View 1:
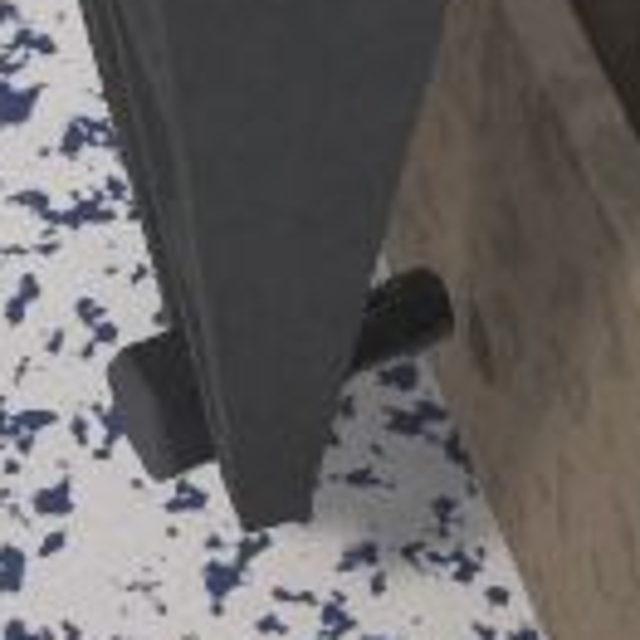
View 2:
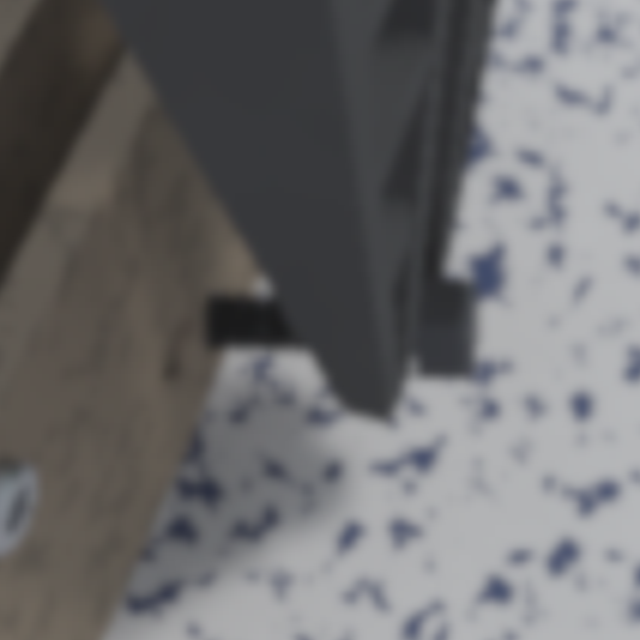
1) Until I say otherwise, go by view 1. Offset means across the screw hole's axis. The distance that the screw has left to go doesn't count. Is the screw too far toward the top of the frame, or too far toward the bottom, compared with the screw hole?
Too far toward the top
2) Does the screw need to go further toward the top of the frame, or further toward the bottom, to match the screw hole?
Further toward the bottom
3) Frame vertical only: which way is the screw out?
Toward the top
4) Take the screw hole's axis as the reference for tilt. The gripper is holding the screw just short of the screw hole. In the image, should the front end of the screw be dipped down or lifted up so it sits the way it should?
down
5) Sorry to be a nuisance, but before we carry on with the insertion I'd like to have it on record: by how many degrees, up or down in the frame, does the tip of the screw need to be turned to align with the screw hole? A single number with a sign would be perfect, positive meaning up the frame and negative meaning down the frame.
-5.6°
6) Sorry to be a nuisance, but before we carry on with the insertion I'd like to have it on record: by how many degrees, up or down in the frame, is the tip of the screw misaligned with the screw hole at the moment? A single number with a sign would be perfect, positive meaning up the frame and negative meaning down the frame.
+5.6°
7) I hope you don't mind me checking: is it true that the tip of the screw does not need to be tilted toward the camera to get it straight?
No
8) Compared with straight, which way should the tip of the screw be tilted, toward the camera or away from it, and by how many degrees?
Toward the camera, 11.0°
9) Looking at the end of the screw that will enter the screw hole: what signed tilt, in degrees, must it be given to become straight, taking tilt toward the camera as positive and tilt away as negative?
11.0°
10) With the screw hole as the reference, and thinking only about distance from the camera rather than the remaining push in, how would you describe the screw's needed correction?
Further from the camera
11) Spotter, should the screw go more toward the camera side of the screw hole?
No
